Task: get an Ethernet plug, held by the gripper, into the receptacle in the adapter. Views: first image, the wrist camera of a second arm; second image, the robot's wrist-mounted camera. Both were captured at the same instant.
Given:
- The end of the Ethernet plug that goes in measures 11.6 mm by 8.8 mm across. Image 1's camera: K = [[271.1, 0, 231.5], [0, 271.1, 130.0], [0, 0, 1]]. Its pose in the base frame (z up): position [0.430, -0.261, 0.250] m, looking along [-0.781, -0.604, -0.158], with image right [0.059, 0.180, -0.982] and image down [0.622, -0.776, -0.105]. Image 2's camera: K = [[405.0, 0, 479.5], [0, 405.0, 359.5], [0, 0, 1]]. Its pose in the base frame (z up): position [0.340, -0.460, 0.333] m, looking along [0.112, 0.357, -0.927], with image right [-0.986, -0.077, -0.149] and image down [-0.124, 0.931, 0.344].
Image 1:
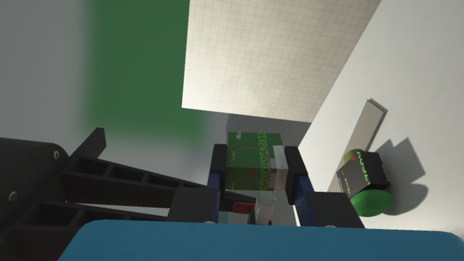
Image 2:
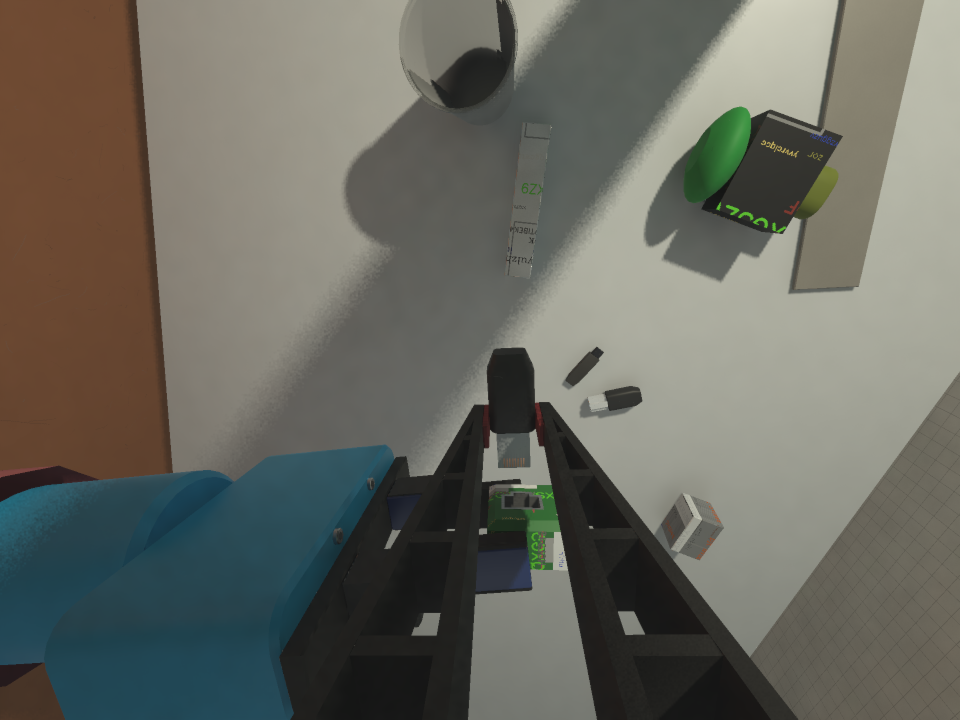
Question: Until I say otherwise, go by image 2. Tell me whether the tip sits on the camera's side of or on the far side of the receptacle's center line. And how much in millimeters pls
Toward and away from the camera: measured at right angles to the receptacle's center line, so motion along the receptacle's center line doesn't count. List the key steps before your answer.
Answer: Image 2: tip at (514, 463), receptacle at (521, 501)
Image 1: tip at (265, 196), receptacle at (252, 177)
Let g be the gap along the axis, d the offset away from image 2's camera, and s the offset to the right in image 2
s ≈ -2.9 mm
In image 2 it looks 13.3 mm out along the axis: 0.86 g + 0.51 d + 0.01 s = 13.3
In image 1 it looks 7.8 mm across the axis (right is positive): 0.99 d - 0.14 s = 7.8
Solving: g = 11.1 mm, d = 7.5 mm
So: Far side, 7.5 mm
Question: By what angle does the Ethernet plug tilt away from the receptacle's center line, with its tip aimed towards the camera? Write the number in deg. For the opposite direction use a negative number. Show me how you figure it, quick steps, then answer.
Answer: Tip at (514, 463)
30 mm back along its center line: (510, 386)
If it were straight, that would be at (514, 384)
The difference has a component of 2.2 px towards the camera
At about 0.74 px/mm, that's 2.2 / 0.74 = 3.0 mm
Its back end leans asin(3.0 / 30) = 6° that way, so its tip points away from the camera
So: -6
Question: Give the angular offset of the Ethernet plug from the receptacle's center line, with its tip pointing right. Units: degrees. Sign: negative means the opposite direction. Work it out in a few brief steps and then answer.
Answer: Tip at (514, 463)
30 mm back along its center line: (510, 386)
If it were straight, that would be at (514, 384)
The difference has a component of 3.4 px left
At about 2.87 px/mm, that's 3.4 / 2.87 = 1.2 mm
Its back end leans asin(1.2 / 30) = 2° that way, so its tip points right
So: 2
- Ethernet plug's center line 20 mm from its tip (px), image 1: (259, 222)
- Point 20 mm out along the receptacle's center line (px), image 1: (250, 204)
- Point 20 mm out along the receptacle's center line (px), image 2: (522, 448)
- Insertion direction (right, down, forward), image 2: [0.01, 0.98, 0.20]
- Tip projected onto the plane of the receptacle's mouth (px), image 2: (513, 490)
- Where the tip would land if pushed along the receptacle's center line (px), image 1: (267, 181)
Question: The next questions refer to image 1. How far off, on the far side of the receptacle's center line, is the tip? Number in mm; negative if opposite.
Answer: -1.6
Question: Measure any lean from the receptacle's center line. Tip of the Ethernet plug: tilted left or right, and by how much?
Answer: Right by 5°
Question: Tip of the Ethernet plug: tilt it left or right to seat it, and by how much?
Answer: Left by 5°
